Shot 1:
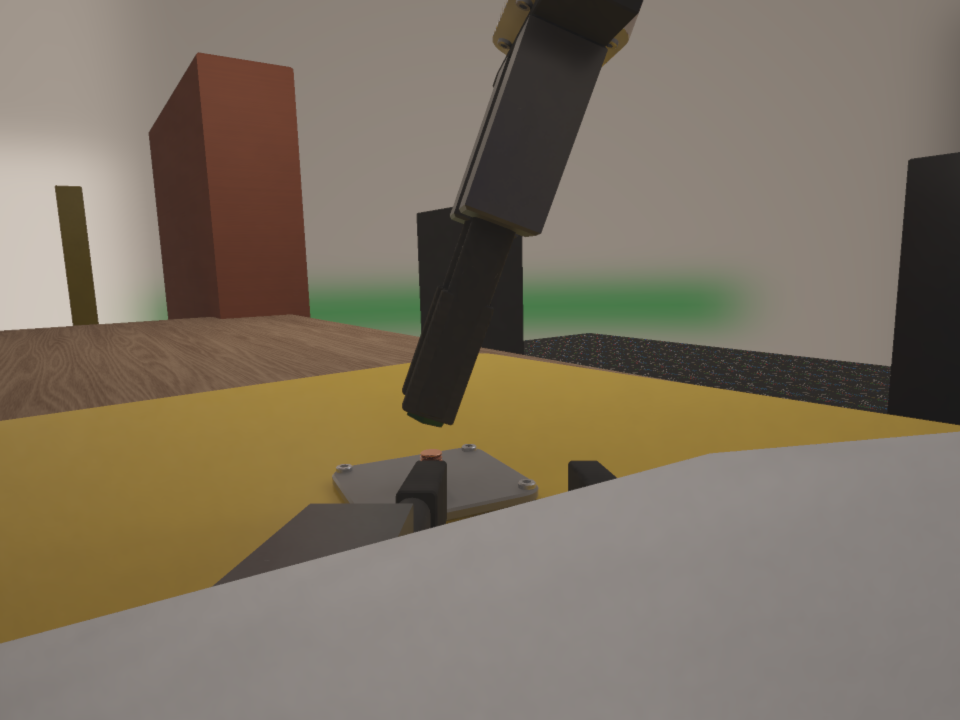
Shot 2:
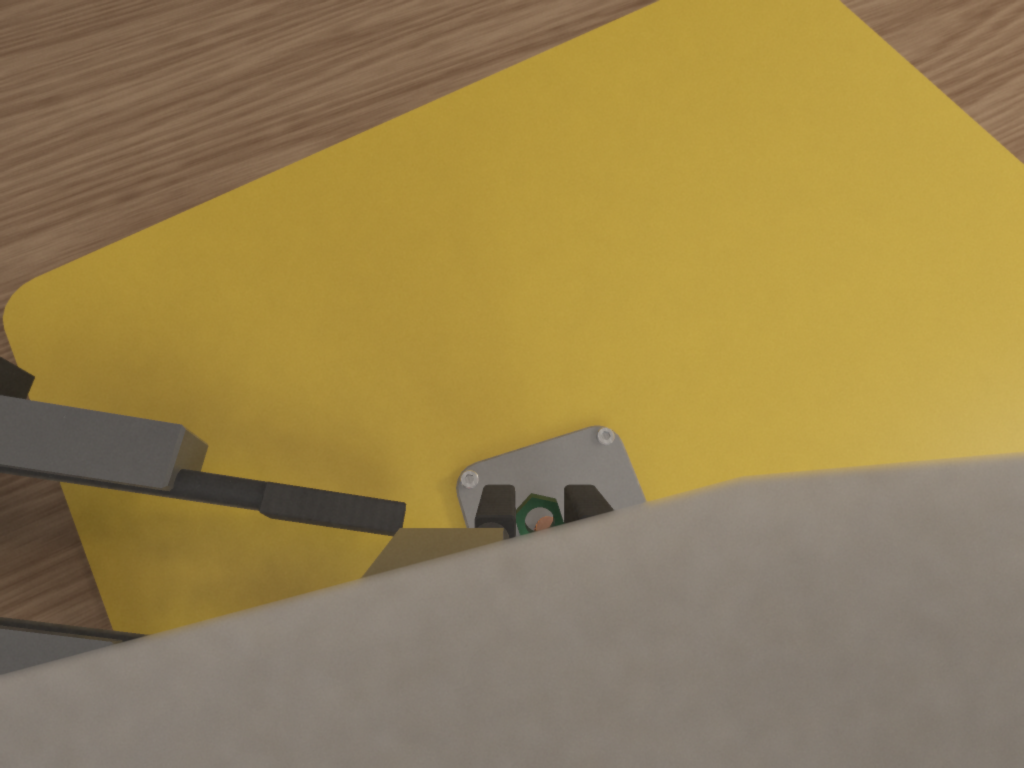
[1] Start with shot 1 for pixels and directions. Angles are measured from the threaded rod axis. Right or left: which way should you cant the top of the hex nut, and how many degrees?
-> Left, 21 degrees
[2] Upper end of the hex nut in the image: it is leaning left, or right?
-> right
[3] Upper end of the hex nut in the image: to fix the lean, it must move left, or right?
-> left
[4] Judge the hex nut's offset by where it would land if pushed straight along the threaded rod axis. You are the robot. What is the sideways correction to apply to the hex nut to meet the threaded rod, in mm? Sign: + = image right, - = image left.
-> +1.5 mm
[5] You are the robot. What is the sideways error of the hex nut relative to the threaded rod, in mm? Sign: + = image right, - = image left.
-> -1.5 mm
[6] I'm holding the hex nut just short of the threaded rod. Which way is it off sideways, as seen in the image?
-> Left.
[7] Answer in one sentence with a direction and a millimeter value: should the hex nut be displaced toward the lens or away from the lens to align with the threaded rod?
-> It should be displaced 3.7 mm away from the lens.
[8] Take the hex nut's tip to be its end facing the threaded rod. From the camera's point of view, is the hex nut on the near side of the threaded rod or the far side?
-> The near side.
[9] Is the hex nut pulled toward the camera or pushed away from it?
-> pulled
